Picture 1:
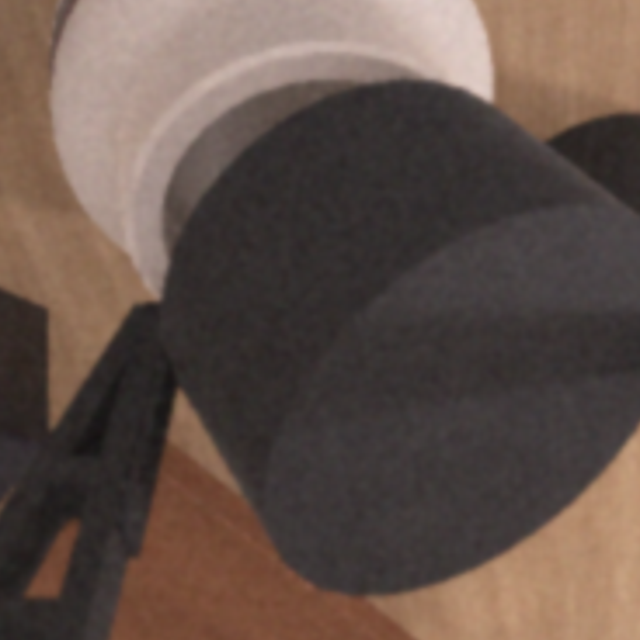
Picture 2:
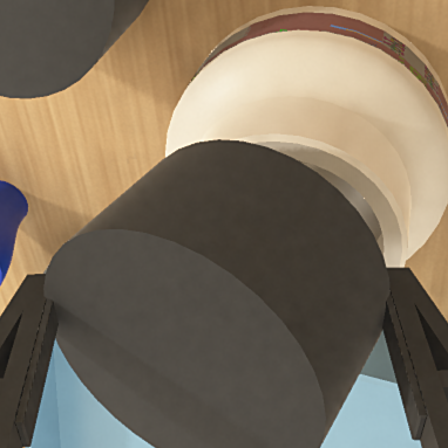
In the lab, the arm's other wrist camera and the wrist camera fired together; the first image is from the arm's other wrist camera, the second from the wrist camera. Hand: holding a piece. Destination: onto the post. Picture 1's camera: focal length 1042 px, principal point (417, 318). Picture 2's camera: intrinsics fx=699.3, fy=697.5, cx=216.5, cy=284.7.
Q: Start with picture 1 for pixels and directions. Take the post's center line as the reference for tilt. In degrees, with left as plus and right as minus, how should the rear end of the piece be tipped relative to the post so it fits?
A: +14.7°

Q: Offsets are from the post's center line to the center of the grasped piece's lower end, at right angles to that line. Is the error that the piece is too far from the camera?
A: Yes

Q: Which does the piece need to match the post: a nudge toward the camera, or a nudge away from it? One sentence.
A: It needs a nudge toward the camera.

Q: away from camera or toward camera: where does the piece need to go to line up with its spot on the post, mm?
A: toward camera, 2.8 mm

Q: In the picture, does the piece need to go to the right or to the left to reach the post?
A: It needs to go to the left.

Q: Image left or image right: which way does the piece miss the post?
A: Image right

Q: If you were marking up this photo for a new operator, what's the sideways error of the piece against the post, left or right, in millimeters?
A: Right, 2.9 mm
